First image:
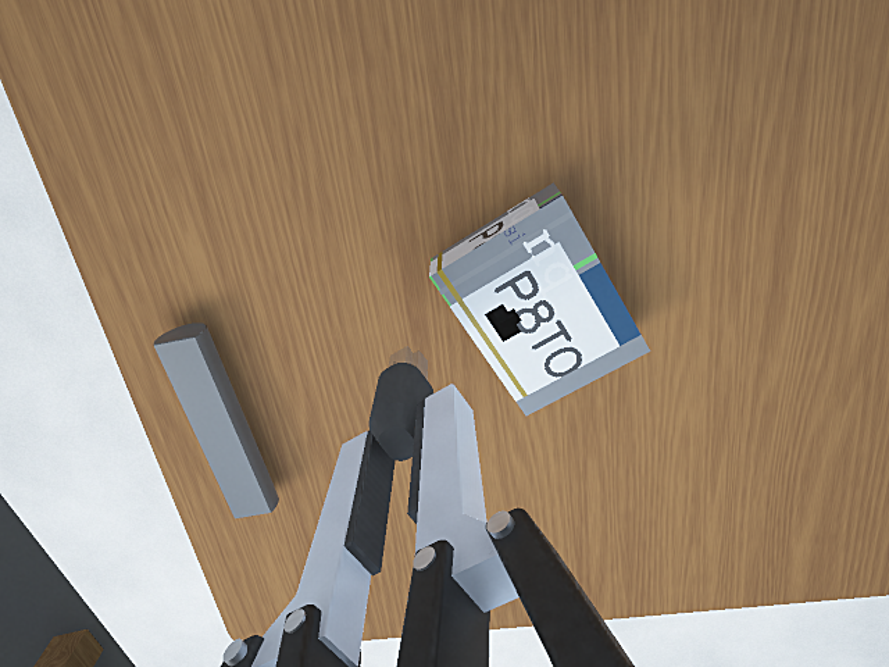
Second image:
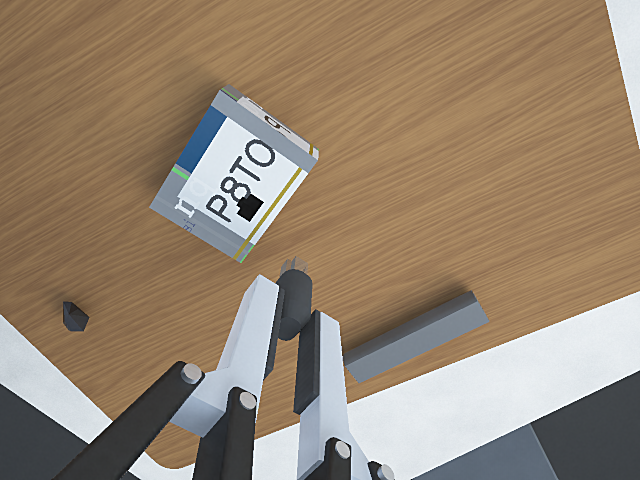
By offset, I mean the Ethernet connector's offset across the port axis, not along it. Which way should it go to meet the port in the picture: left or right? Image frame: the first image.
Right

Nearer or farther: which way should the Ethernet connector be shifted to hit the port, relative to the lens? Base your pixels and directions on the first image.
Nearer

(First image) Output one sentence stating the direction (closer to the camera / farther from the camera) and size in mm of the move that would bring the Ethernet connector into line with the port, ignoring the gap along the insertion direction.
Move it 9.1 mm closer to the camera.

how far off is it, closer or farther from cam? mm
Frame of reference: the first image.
farther, 9.1 mm
